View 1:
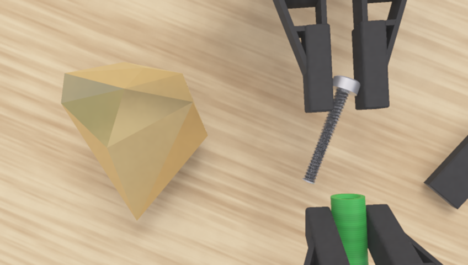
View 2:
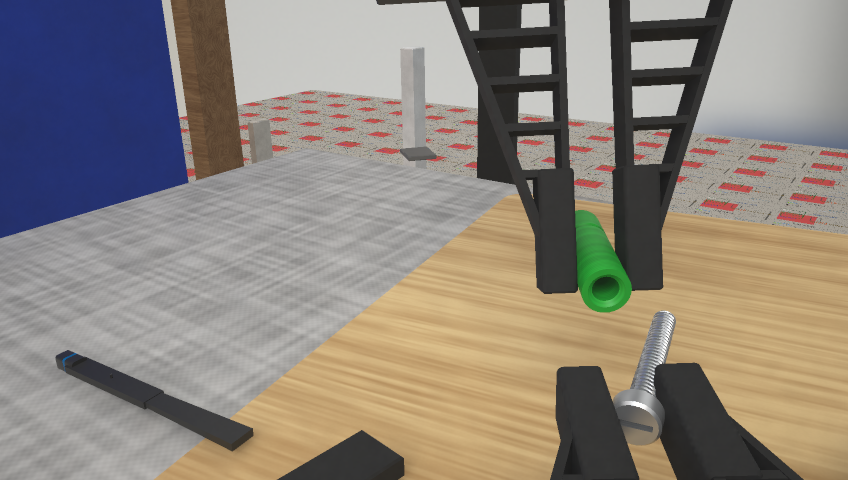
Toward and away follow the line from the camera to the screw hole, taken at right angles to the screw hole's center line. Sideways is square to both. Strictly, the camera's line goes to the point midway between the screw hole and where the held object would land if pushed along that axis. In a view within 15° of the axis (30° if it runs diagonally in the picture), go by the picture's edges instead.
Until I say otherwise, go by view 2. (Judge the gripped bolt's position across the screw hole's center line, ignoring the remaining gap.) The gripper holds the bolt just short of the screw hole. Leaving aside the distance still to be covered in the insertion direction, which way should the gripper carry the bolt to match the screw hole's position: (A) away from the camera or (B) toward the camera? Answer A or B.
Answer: B
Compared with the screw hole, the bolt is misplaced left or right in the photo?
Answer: Right
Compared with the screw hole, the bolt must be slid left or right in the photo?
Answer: Left
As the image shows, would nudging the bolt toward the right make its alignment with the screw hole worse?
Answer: Yes
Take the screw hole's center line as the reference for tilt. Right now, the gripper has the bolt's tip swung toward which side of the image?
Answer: Right
